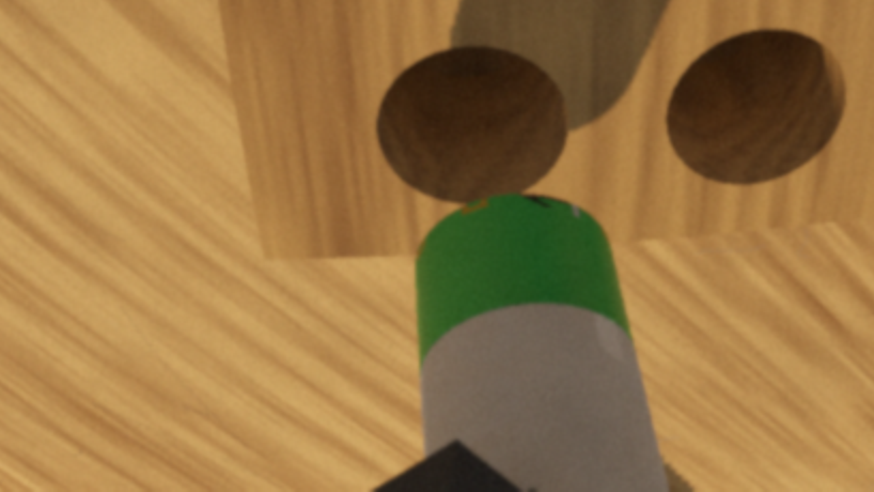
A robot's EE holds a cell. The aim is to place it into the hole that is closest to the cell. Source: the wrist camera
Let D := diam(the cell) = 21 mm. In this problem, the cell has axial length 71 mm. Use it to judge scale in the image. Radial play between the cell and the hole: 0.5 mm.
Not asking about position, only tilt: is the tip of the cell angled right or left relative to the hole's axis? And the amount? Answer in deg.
1 degree left
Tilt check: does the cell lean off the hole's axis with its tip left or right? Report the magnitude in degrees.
1 degree left
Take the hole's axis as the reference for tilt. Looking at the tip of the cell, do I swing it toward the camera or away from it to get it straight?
Away
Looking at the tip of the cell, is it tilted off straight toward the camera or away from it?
Toward
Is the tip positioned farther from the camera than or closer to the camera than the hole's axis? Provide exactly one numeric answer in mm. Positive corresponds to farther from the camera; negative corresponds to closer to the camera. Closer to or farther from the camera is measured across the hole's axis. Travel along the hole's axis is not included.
7
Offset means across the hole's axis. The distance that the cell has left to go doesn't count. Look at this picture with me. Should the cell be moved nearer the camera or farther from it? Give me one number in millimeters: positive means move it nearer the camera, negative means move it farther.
+7 mm
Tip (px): (513, 263)
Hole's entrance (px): (472, 128)
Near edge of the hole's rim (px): (465, 46)
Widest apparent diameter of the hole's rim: 192 px
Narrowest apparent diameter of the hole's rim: 158 px
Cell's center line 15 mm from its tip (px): (528, 372)
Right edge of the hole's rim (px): (568, 121)
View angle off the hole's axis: 34 degrees
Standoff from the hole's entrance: 16 mm
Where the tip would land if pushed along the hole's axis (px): (504, 174)
